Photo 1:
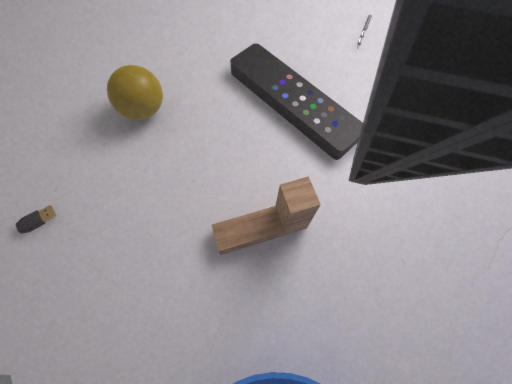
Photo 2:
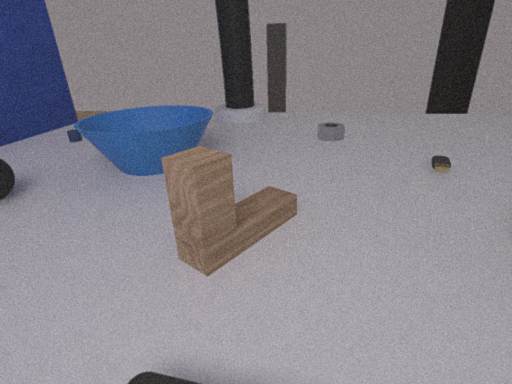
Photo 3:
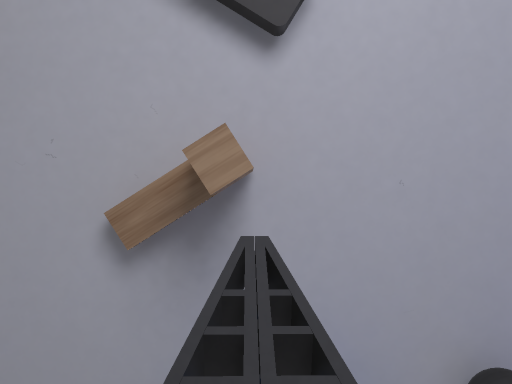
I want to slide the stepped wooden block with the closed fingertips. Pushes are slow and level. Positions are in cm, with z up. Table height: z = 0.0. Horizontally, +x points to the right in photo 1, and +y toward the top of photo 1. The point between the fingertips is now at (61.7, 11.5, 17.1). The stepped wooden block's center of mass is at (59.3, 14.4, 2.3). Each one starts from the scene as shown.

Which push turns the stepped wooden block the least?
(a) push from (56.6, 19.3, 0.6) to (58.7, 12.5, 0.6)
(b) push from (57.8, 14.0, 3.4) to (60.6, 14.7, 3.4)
(b)

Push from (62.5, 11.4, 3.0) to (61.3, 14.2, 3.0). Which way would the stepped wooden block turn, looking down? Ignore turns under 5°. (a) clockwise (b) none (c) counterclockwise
c

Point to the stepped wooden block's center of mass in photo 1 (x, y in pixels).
(275, 217)

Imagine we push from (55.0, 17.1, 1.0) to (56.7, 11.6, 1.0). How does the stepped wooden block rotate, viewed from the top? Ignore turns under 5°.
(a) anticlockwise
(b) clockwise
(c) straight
a

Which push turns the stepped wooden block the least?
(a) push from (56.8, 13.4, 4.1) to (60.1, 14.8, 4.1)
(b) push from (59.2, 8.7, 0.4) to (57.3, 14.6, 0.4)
(a)

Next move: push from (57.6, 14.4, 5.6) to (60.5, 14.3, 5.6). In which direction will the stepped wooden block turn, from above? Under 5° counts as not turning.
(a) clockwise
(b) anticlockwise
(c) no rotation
c

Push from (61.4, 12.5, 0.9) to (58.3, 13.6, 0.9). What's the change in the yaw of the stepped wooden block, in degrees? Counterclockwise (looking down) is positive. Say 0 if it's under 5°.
-18

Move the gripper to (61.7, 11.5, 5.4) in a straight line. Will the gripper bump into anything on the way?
No.

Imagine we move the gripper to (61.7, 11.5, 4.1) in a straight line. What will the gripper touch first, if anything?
Nothing

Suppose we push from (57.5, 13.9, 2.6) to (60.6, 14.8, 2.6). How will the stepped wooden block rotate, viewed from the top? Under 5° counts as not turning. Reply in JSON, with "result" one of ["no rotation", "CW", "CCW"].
{"result": "no rotation"}
